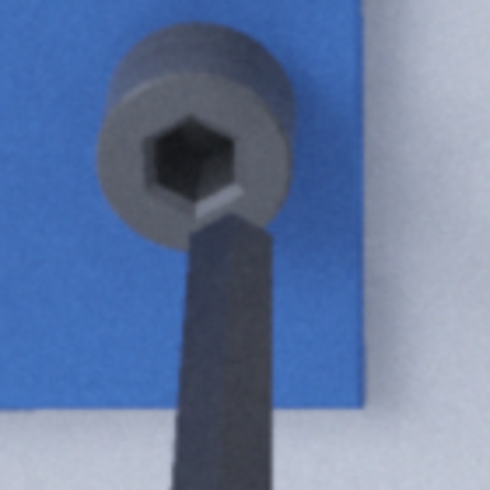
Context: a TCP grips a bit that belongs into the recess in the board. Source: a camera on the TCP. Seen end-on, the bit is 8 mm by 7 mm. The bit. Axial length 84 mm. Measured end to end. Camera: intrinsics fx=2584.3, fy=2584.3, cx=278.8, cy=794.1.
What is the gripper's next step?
Swing the bit's tail end 7° away from the viewer, pivoting on its tip. Shift the bit 4.1 mm to the left and 4.1 mm away from the viewer. Then slide it straight in.
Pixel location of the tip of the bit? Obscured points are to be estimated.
(231, 255)
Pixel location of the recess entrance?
(193, 166)
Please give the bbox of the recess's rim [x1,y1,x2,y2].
[152, 126, 234, 206]
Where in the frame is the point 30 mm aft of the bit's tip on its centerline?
(225, 416)
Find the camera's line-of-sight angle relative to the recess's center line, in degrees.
28°
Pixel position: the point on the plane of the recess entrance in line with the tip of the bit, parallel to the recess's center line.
(244, 131)
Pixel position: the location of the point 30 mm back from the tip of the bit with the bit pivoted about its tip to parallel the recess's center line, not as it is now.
(211, 458)
